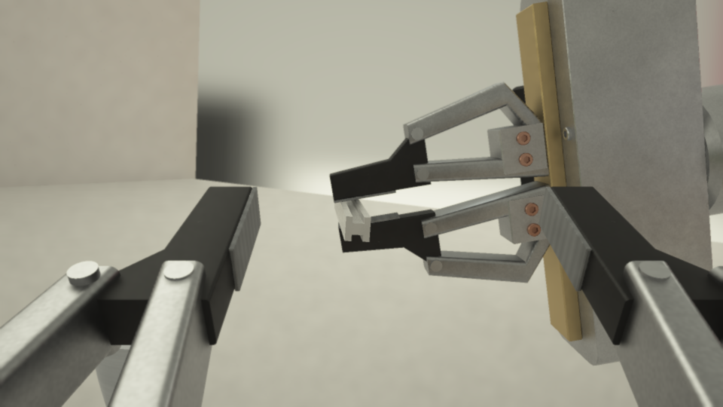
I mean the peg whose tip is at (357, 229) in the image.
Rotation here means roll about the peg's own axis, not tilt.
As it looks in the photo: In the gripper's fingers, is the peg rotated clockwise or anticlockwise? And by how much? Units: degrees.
clockwise, 13 degrees

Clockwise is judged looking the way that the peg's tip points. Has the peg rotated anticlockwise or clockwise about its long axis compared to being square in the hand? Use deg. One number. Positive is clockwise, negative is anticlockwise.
-13
